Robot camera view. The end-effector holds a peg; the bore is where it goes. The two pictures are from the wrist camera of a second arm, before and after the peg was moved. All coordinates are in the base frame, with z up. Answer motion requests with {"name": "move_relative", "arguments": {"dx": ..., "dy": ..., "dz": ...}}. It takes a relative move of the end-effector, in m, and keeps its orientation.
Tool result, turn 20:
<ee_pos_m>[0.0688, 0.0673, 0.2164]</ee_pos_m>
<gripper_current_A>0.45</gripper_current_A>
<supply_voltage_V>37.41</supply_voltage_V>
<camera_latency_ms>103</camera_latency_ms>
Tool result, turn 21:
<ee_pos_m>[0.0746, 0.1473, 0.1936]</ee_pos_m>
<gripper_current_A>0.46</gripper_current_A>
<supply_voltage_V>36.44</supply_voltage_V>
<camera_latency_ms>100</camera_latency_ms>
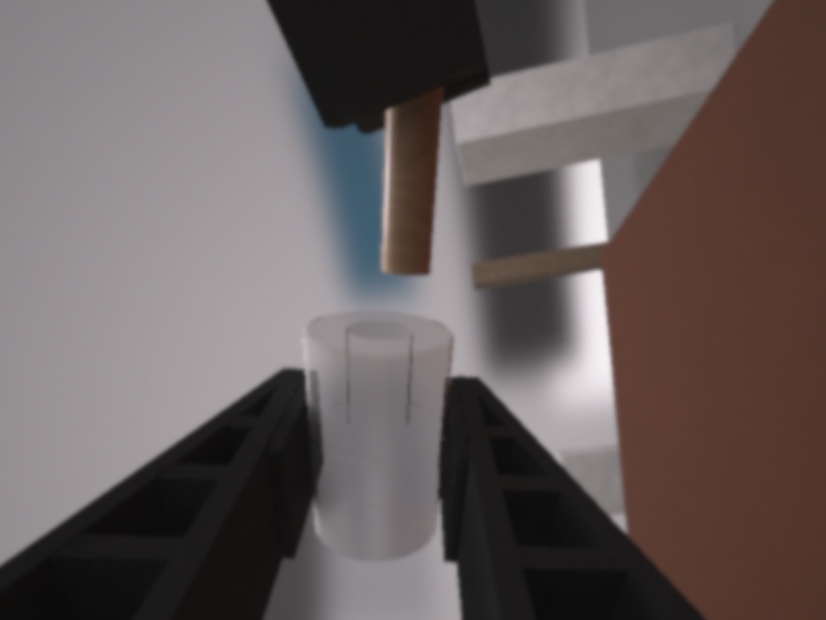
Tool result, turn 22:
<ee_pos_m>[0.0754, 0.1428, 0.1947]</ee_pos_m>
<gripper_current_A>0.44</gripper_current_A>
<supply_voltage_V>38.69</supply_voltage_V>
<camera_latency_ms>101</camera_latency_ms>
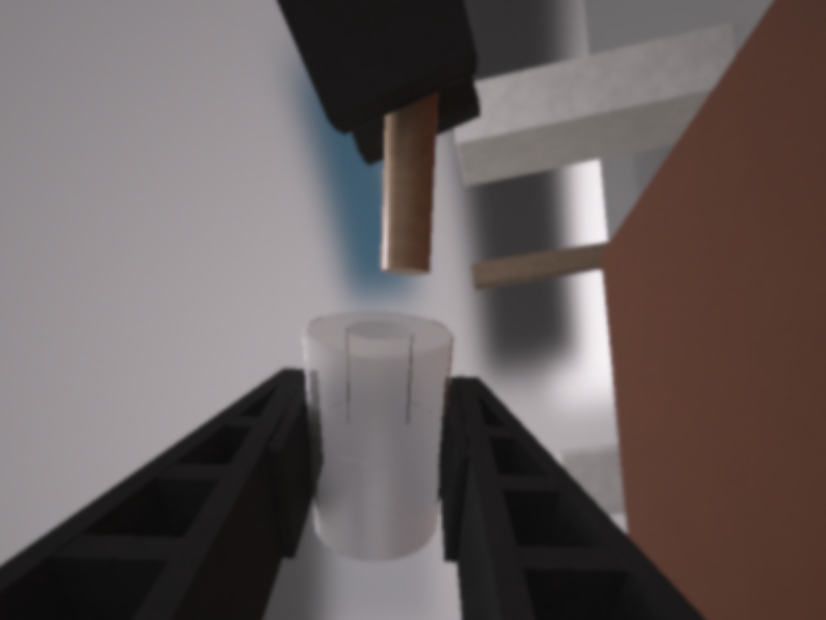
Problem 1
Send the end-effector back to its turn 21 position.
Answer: {"name": "move_relative", "arguments": {"dx": -0.0008, "dy": 0.0045, "dz": -0.0011}}
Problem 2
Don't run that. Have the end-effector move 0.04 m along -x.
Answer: {"name": "move_relative", "arguments": {"dx": -0.0400, "dy": 0.0000, "dz": 0.0000}}
